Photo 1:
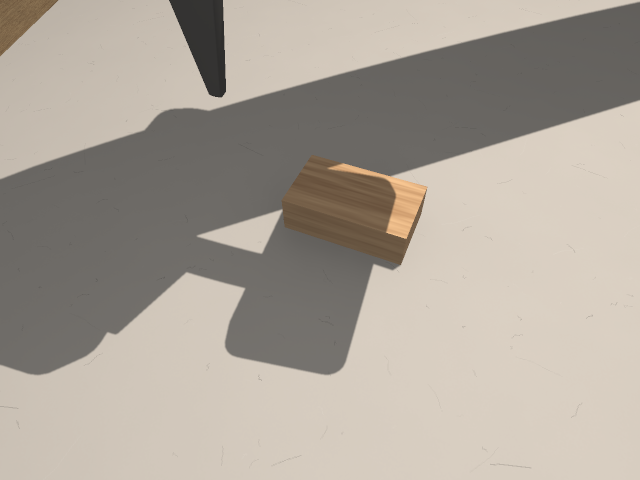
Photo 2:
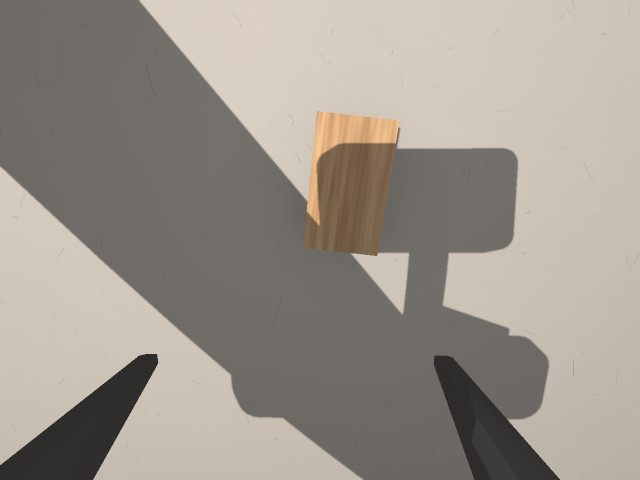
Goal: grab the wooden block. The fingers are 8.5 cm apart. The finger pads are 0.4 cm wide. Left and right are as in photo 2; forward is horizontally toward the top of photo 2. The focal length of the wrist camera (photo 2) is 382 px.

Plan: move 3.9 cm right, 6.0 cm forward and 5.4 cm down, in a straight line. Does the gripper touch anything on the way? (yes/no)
no

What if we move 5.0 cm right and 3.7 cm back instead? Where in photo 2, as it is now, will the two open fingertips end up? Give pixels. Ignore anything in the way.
(319, 456) and (576, 458)

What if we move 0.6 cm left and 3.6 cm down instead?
(181, 306) and (394, 306)

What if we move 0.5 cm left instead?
(141, 358) and (417, 359)

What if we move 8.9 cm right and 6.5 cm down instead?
(405, 279) and (588, 280)

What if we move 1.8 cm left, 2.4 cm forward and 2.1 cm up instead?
(35, 320) and (390, 321)

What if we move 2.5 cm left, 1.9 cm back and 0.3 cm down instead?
(95, 403) and (351, 405)

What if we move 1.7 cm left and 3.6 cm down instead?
(154, 307) and (367, 307)

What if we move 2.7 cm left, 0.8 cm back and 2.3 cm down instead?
(114, 340) and (341, 341)
